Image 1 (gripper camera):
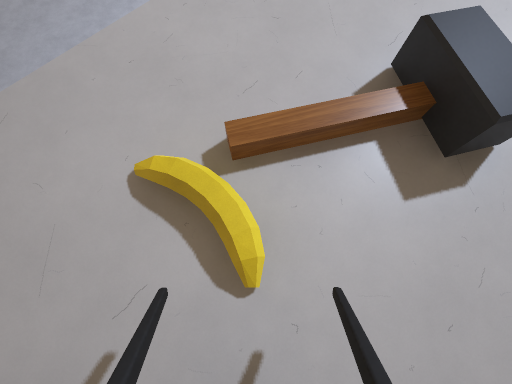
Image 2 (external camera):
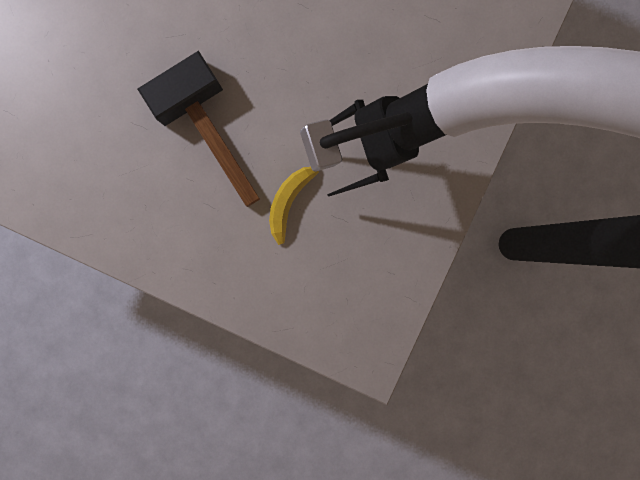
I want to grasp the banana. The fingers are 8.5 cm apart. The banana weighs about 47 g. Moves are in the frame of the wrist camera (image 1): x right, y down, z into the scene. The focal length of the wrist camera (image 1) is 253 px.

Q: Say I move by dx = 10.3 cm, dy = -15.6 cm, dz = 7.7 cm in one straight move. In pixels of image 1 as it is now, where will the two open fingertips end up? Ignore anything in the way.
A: [327, 62] and [430, 63]

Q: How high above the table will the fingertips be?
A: 2.8 cm

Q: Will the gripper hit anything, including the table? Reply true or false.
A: true
